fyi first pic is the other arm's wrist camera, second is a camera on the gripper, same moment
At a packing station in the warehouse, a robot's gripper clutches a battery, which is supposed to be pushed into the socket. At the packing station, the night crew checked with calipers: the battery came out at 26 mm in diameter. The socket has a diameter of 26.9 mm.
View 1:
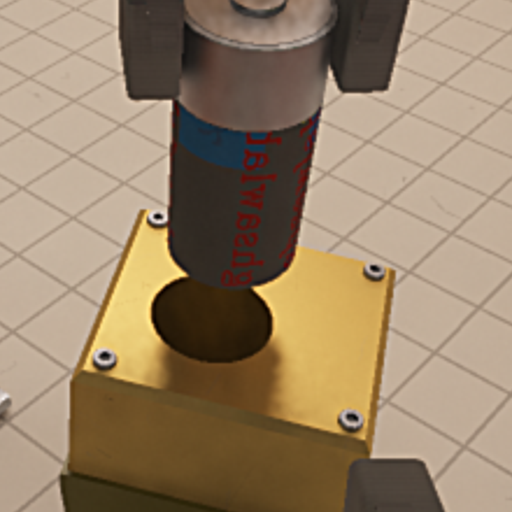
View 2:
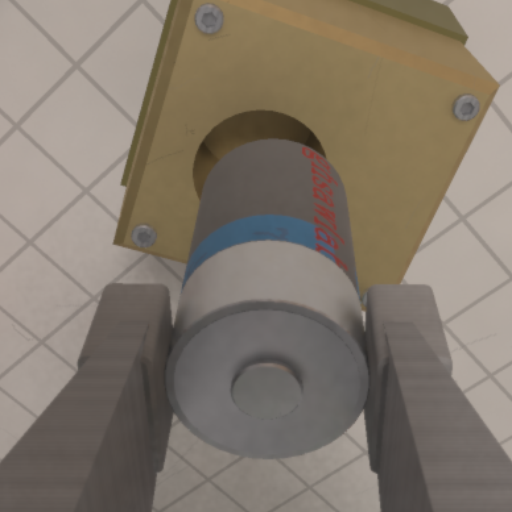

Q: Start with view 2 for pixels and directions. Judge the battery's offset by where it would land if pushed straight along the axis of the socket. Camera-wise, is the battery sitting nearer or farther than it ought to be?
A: nearer
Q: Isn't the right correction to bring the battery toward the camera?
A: No
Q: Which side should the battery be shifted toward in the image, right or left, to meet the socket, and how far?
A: Left, 2 mm
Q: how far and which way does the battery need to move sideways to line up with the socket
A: 2 mm left
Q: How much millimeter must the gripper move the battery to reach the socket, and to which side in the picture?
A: 2 mm to the left
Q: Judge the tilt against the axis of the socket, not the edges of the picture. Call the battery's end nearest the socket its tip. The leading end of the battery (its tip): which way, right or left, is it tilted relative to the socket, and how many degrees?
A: Right, 4.1°
